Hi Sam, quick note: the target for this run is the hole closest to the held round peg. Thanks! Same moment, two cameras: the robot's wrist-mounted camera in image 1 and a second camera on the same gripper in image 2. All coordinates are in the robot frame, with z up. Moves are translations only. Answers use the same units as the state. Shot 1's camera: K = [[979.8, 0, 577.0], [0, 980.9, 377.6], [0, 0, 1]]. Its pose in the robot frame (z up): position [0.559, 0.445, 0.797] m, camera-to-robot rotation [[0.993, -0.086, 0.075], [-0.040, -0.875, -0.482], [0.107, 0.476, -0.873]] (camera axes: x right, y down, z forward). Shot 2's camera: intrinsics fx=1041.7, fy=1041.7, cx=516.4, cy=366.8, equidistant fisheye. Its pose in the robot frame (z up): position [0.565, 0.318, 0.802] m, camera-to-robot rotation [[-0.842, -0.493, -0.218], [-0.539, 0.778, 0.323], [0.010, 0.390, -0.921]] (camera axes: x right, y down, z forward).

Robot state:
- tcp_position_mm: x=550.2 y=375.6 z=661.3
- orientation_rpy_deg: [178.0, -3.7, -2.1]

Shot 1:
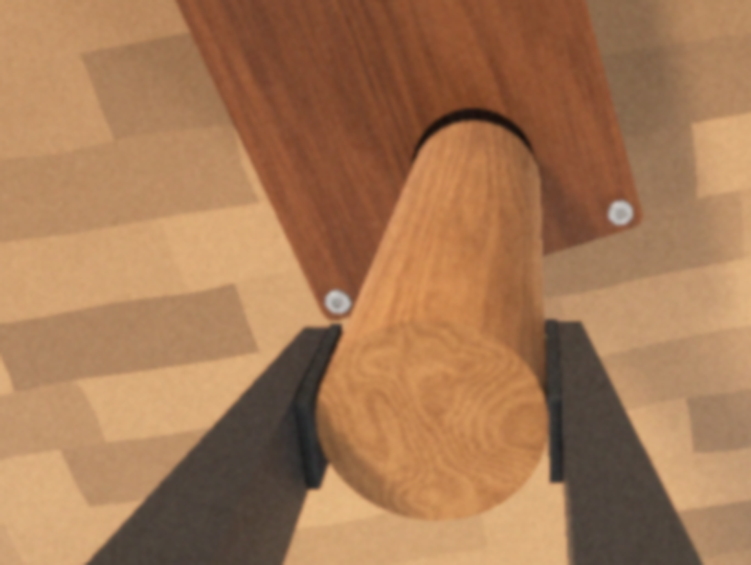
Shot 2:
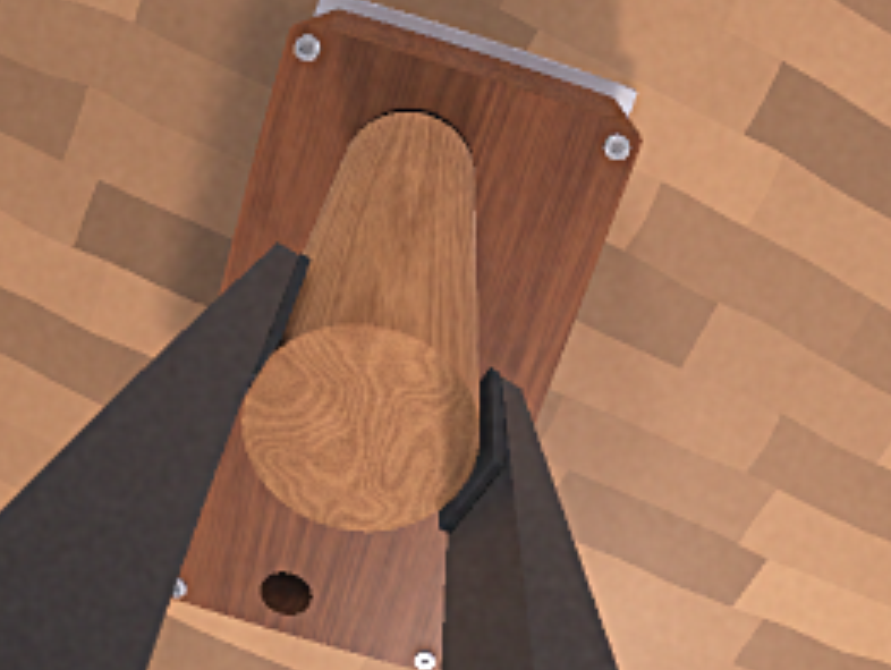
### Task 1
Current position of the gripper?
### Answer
x=550.2 y=375.6 z=661.3

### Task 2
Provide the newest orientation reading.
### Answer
[178.0, -3.7, -2.1]

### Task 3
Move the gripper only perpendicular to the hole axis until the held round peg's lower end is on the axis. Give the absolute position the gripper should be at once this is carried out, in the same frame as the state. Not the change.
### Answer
x=550.1 y=376.5 z=661.3
